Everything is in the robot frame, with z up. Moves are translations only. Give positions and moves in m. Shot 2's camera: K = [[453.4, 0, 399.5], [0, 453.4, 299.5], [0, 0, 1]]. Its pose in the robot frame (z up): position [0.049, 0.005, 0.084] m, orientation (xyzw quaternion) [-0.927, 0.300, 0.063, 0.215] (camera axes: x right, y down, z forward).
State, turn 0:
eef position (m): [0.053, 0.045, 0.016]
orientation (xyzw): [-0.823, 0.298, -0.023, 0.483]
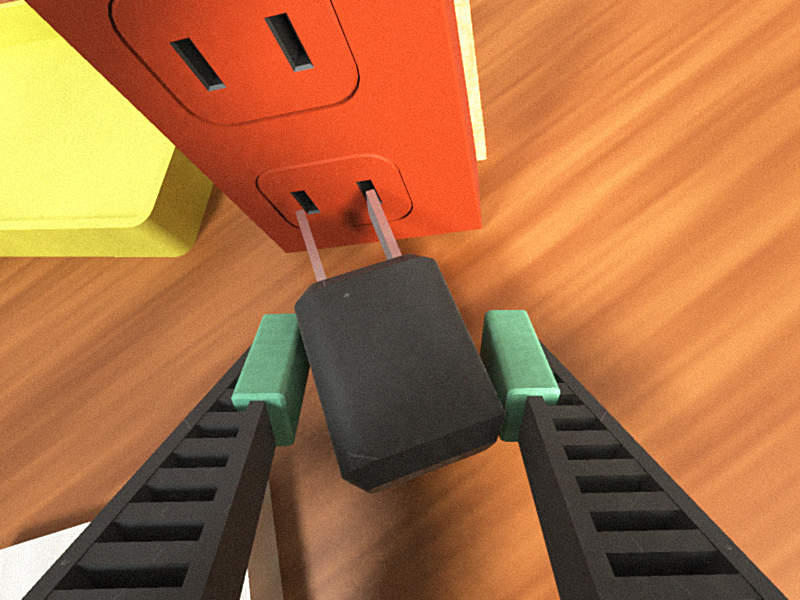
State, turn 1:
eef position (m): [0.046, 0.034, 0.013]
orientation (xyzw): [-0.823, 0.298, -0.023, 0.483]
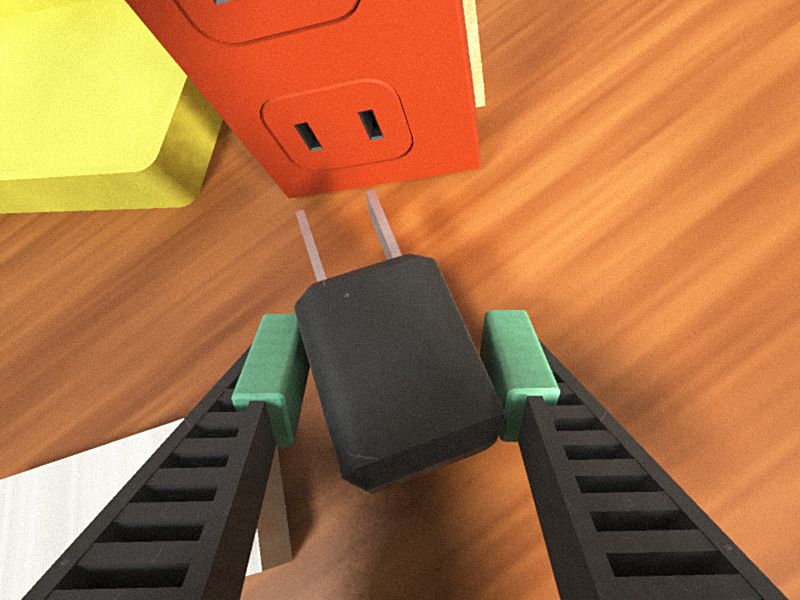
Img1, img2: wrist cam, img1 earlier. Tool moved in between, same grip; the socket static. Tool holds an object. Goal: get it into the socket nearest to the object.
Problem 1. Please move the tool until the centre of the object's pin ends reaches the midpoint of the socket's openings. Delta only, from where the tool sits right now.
[0.009, 0.014, 0.001]
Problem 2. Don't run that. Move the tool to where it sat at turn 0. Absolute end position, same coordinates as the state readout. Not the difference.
[0.053, 0.045, 0.016]
